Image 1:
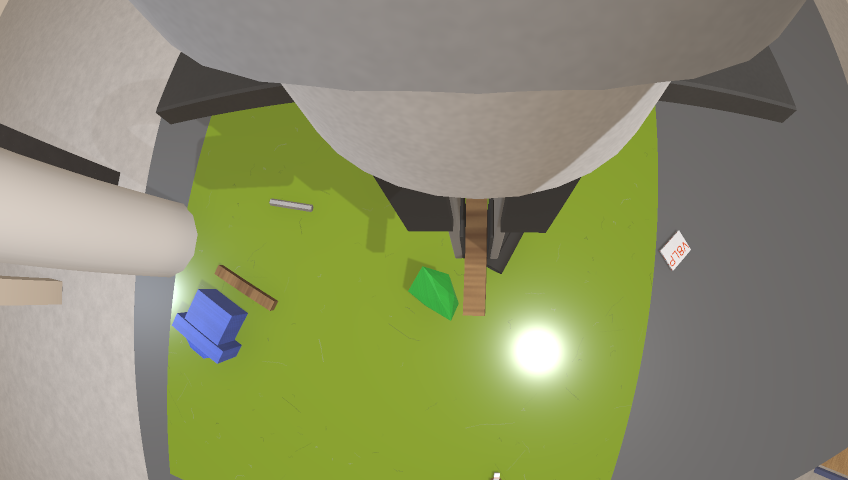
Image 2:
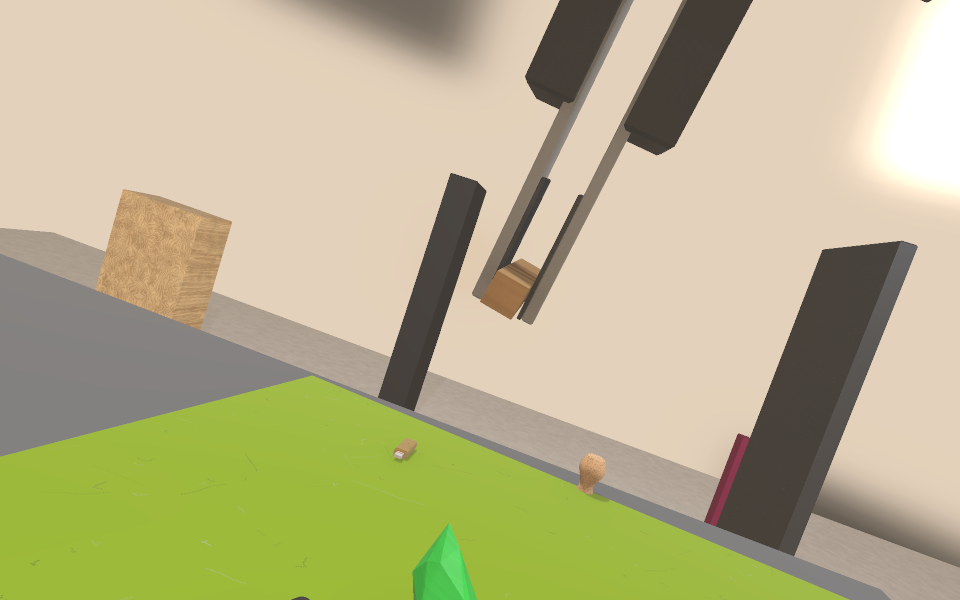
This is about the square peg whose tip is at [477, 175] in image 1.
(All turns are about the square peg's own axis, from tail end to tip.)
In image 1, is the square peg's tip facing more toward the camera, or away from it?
Away

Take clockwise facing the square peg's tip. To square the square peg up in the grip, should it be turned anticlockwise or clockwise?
Anticlockwise

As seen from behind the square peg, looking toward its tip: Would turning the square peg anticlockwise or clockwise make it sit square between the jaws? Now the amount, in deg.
Clockwise, 3°

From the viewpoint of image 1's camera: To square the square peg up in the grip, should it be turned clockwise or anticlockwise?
Clockwise
